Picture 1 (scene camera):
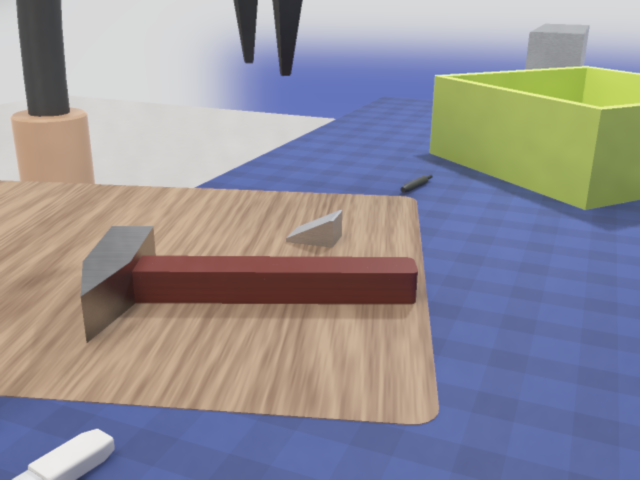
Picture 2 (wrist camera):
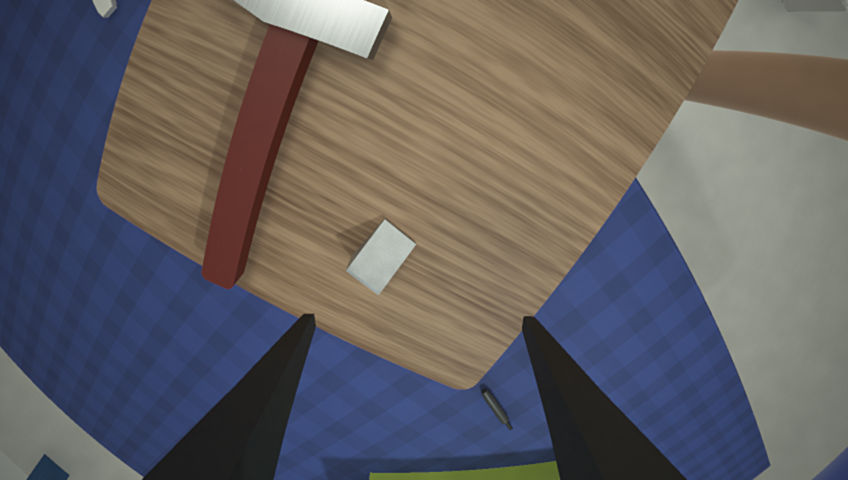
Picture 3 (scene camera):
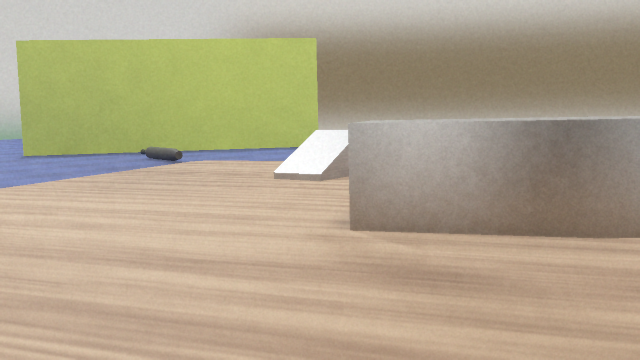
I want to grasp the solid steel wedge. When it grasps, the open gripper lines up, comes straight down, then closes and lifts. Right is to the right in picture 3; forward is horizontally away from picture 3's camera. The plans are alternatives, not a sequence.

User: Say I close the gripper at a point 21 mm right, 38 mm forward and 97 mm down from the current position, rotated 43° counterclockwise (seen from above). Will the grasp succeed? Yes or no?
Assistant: No

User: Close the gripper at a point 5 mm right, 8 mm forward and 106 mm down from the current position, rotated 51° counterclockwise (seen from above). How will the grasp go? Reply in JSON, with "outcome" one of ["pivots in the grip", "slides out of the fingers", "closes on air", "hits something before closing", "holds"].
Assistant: {"outcome": "hits something before closing"}

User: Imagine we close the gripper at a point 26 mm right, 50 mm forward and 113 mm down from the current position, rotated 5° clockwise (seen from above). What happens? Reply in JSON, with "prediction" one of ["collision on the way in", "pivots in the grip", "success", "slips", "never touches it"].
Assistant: {"prediction": "slips"}

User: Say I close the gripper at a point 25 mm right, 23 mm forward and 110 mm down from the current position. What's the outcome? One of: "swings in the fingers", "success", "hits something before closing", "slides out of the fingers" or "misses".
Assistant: slides out of the fingers

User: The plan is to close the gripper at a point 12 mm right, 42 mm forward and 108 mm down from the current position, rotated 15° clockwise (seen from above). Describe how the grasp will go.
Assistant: It's held firmly, and lifts cleanly.
